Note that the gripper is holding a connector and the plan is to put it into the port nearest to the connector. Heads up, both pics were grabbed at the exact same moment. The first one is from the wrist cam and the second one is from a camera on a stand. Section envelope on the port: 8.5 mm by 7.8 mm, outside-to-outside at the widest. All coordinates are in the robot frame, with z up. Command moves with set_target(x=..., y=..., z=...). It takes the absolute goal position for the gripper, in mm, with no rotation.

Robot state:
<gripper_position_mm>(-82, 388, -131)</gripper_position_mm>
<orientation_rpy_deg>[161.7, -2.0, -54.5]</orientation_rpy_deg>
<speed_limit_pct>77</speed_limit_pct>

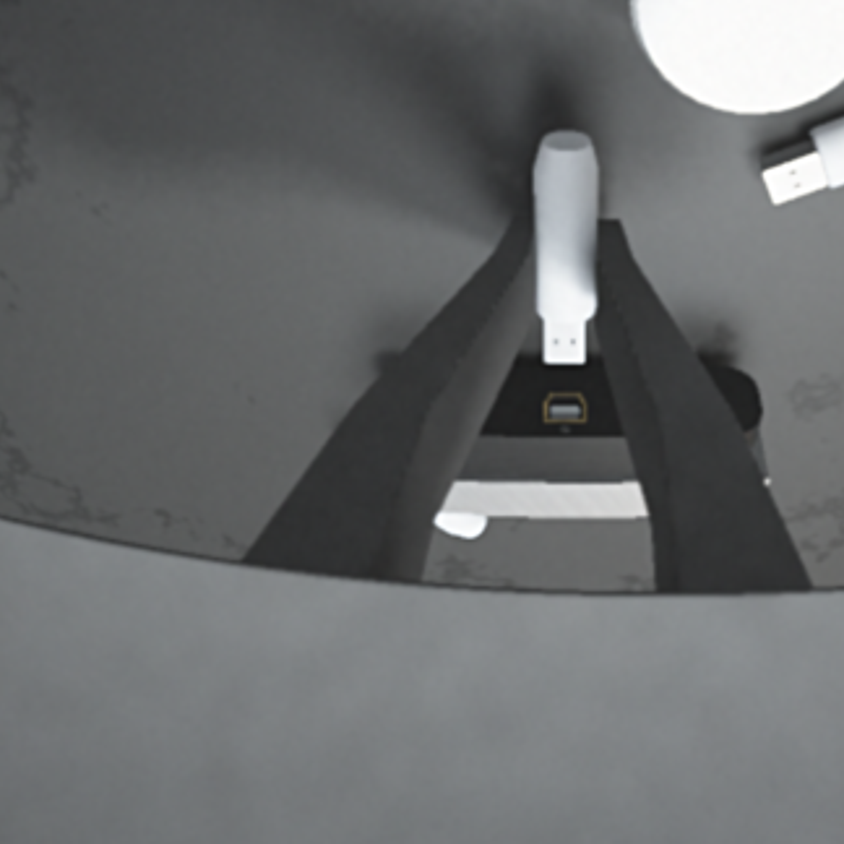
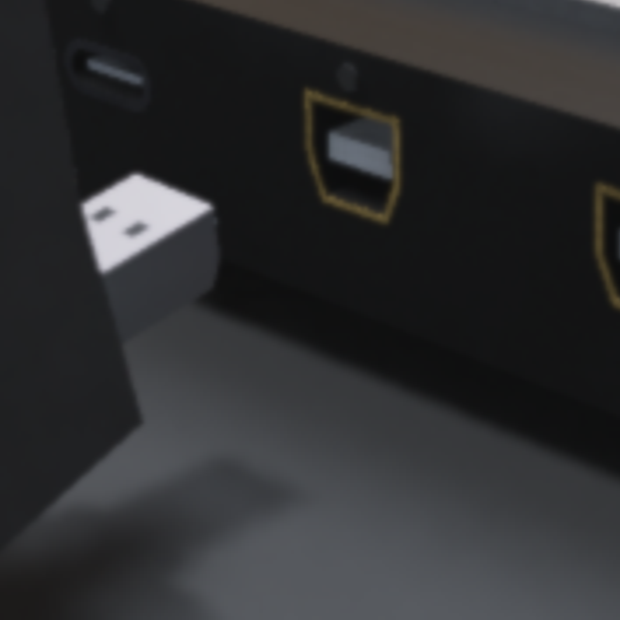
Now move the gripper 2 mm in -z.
set_target(x=-82, y=388, z=-133)
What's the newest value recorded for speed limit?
77%
